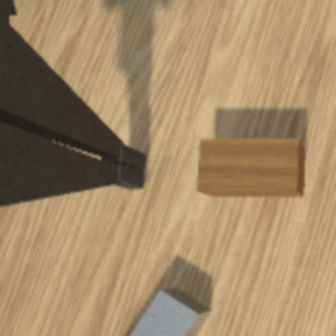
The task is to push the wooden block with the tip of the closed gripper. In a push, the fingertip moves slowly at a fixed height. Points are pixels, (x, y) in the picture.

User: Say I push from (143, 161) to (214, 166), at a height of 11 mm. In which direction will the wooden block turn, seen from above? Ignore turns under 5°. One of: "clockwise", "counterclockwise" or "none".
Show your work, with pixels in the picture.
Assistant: In the picture, it goes mostly right.
The center of mass is at (253, 168).
The push's line passes through the center of mass.
Pushing right, through the center of mass, slides it with almost no turn.
Answer: none
